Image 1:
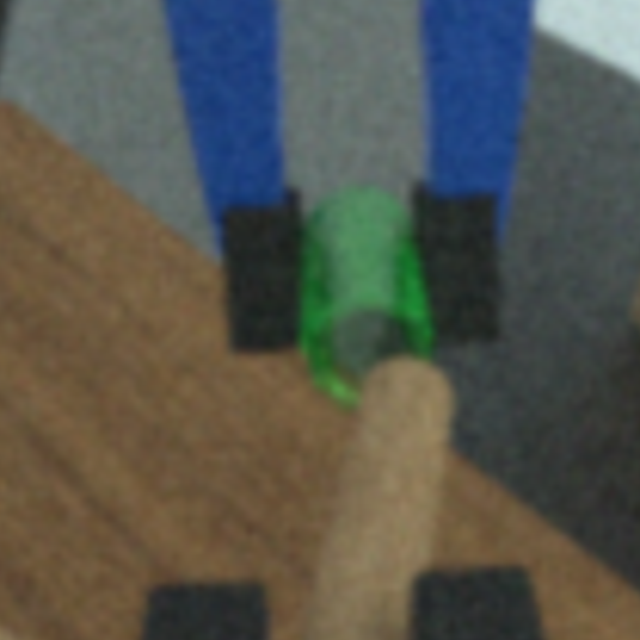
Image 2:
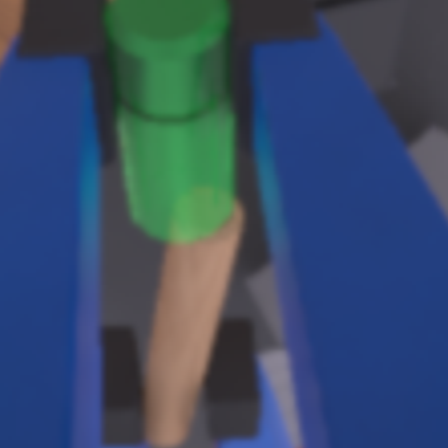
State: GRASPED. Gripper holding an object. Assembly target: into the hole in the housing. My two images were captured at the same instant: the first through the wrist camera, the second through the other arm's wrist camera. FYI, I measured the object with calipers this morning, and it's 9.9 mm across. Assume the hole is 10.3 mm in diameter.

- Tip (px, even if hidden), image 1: (407, 395)
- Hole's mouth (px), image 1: (369, 355)
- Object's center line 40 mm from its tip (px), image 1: (370, 591)
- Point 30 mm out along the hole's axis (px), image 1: (382, 485)
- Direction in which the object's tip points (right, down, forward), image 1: [0.04, -0.38, 0.93]
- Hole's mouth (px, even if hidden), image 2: (181, 201)
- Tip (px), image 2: (208, 209)
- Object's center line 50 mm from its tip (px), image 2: (176, 364)
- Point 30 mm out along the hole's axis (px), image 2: (190, 305)
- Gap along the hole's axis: 6.0 mm
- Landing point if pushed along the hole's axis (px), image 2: (207, 186)
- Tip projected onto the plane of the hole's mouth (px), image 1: (404, 372)
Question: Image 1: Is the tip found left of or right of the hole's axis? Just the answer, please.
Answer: Right
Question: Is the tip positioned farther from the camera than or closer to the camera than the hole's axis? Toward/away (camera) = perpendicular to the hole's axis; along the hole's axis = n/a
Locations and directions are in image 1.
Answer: Farther
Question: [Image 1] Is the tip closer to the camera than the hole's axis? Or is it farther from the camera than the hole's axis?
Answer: Farther
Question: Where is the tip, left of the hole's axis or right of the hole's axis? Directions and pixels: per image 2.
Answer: Right
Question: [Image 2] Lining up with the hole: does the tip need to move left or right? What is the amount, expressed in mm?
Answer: Left, 3.7 mm
